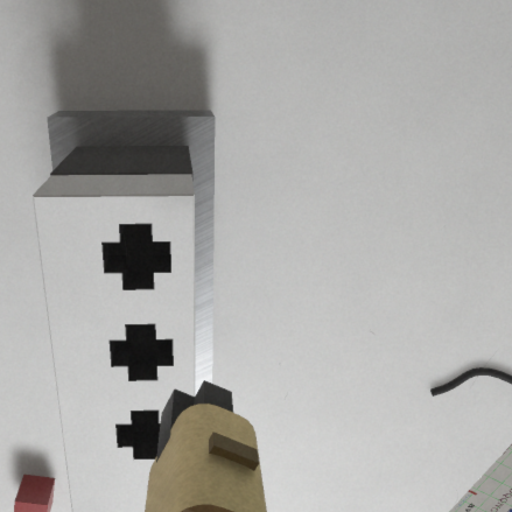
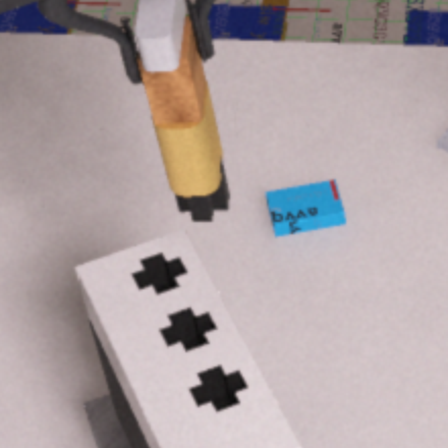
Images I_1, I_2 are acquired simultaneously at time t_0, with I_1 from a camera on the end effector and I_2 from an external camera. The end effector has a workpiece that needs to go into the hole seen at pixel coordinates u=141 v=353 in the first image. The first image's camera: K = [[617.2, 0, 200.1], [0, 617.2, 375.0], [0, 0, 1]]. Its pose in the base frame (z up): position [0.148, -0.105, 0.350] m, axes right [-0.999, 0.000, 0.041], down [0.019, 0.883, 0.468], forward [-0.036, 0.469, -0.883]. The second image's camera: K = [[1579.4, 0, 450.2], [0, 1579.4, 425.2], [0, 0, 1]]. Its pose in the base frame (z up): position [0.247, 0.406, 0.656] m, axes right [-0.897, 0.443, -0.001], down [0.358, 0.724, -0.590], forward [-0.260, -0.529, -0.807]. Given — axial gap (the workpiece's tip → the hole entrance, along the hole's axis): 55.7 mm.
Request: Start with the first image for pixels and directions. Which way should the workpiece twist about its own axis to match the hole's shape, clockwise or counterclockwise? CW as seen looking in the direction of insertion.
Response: Counterclockwise
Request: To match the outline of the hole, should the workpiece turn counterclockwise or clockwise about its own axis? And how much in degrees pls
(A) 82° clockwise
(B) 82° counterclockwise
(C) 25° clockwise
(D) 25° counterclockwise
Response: D
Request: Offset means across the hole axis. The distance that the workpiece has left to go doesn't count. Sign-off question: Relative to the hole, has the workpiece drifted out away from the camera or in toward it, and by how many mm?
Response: In toward the camera, 10 mm
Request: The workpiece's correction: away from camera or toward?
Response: Away from the camera.
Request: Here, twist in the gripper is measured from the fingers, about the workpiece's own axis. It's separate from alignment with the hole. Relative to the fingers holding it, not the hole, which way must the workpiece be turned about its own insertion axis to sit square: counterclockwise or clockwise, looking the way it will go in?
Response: Counterclockwise
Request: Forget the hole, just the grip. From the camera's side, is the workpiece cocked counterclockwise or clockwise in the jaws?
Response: clockwise
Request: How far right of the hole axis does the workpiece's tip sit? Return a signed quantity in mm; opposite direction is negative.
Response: 18
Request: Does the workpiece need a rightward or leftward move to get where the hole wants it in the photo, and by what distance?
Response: Leftward, 18 mm
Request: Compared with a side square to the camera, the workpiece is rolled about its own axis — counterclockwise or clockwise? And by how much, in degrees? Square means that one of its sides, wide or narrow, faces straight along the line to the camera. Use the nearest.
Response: Clockwise, 26°
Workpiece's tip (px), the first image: (201, 413)
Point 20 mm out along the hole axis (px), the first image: (139, 380)
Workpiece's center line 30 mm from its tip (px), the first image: (201, 485)
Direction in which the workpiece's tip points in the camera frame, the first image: [0.00, -0.47, 0.88]
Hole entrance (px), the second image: (188, 329)
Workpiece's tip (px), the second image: (204, 204)
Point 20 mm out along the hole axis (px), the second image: (181, 297)
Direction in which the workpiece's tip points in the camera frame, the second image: [0.04, 0.57, 0.82]
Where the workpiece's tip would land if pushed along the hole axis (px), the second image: (221, 298)
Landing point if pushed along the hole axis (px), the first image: (194, 327)
